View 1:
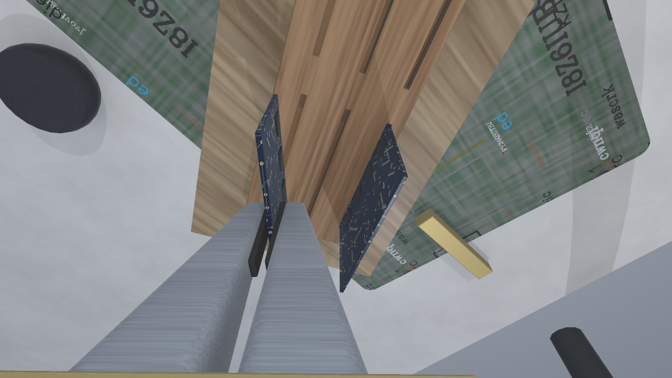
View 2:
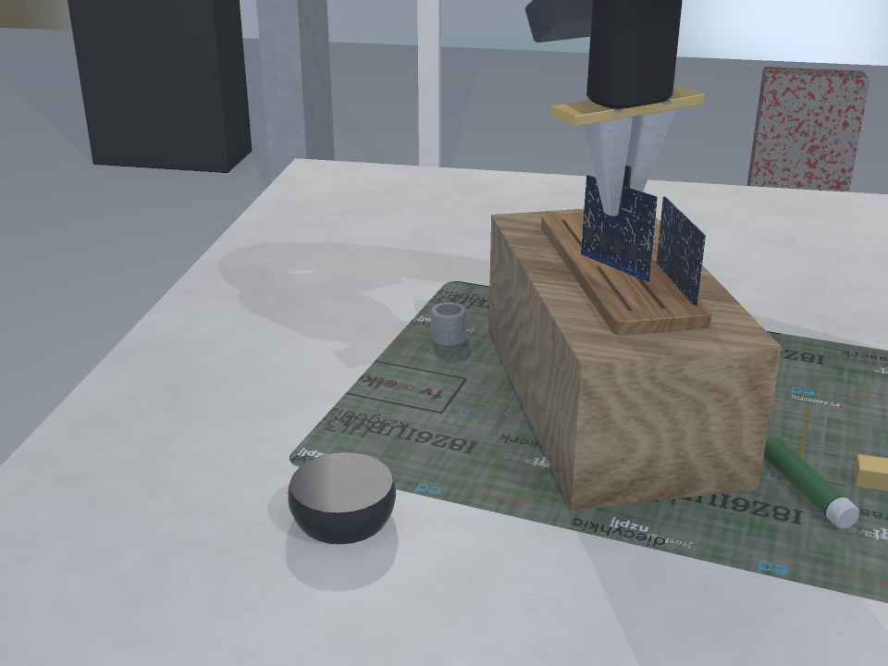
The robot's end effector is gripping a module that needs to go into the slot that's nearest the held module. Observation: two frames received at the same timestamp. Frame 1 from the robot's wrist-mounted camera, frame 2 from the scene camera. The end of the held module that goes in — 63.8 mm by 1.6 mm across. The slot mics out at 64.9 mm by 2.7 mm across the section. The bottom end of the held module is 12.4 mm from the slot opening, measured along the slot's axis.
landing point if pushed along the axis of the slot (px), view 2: (612, 286)
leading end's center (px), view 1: (282, 167)
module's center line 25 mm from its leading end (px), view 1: (277, 194)
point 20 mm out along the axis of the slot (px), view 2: (615, 257)

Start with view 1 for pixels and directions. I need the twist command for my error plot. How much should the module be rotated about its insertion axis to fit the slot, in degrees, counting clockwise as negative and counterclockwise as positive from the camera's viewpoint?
-20°

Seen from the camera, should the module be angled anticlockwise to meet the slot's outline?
No
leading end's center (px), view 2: (613, 267)
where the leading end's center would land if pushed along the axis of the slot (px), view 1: (286, 154)
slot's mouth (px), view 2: (613, 287)

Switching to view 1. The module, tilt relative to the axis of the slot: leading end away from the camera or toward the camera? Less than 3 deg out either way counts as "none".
away

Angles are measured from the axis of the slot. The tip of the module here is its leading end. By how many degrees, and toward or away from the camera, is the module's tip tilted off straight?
7 degrees, away from the camera.
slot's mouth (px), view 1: (285, 157)
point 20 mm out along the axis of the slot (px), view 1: (278, 179)
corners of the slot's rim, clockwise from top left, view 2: (595, 266), (599, 265), (633, 310), (628, 311)

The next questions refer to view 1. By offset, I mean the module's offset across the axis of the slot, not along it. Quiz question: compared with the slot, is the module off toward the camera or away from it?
Toward it

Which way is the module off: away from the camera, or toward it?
toward

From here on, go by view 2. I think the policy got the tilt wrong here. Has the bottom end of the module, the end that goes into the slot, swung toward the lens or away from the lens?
toward

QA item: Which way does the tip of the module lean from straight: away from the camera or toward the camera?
The tip leans 8° toward the camera.

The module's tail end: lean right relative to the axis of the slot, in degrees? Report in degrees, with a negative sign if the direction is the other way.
0
